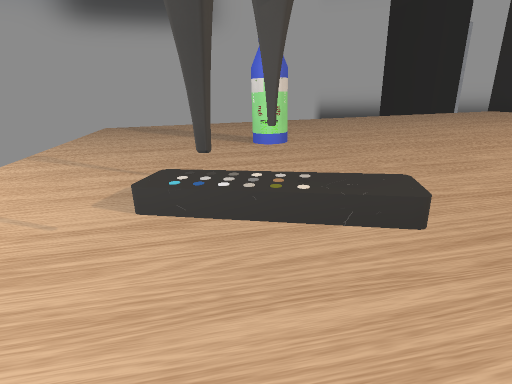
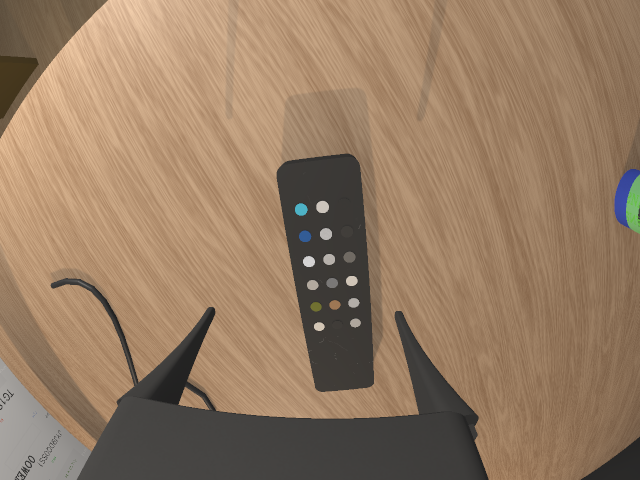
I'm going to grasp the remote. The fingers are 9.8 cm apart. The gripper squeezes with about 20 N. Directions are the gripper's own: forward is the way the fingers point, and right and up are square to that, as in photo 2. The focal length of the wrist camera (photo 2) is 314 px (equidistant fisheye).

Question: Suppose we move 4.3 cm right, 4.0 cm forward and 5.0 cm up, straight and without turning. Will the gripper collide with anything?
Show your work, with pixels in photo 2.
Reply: Path of the gripper's tip: [303, 314] to [380, 203]
Height above the table: 4.8 cm to 0.8 cm
After 6.6 cm, a finger hits the remote at [283, 217].
Answer: Yes

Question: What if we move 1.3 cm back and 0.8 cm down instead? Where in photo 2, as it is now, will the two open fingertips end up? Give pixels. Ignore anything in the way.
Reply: [210, 335] and [397, 340]

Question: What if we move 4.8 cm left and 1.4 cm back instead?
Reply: [130, 317] and [302, 331]

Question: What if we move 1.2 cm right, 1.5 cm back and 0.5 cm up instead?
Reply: [227, 320] and [424, 322]

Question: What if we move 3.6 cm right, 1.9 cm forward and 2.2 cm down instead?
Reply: [285, 324] and [438, 322]

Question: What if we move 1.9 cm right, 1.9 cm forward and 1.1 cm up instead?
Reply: [253, 278] and [422, 280]

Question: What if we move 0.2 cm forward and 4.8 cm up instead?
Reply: [204, 227] and [404, 229]

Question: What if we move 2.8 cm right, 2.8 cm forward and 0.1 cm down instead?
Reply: [271, 289] and [428, 290]

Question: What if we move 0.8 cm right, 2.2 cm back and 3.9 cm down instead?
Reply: [229, 388] and [405, 391]
